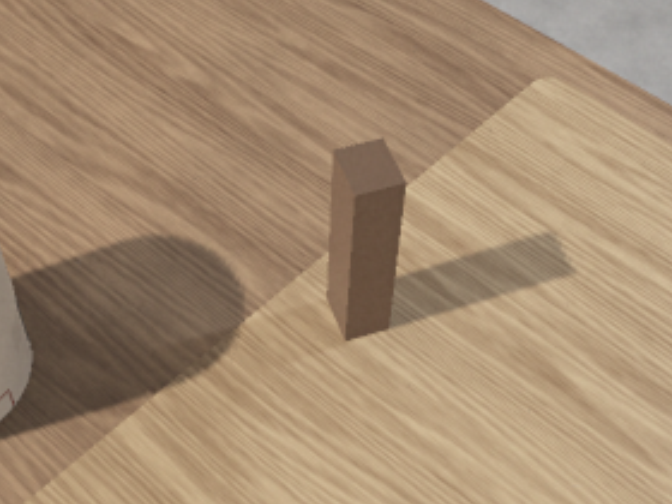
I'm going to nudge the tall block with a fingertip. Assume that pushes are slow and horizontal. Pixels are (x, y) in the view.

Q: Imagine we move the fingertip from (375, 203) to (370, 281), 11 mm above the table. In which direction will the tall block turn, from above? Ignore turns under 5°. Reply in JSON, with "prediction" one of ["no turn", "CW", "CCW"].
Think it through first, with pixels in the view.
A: In the view, it goes mostly down.
The center of mass is at (362, 246). Projected to the push's height, it's at (358, 299).
The push's line passes right of the center of mass.
Pushing down, right of the center of mass, turns it clockwise.
Answer: {"prediction": "CW"}
